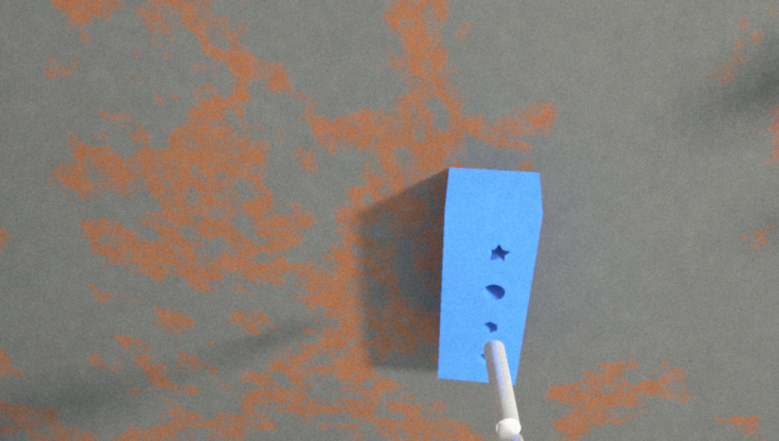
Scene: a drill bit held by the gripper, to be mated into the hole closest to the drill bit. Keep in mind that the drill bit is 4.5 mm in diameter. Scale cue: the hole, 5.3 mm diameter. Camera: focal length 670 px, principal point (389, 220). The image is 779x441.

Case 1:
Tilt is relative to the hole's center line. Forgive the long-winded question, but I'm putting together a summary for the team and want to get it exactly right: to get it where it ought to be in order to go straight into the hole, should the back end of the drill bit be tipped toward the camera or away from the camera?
Away

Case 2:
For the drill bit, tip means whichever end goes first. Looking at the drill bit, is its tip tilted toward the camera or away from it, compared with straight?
away

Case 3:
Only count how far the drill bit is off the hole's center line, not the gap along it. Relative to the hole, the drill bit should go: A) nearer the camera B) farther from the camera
B

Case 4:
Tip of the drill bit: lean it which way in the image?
Right

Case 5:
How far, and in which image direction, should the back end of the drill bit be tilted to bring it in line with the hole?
6° to the left
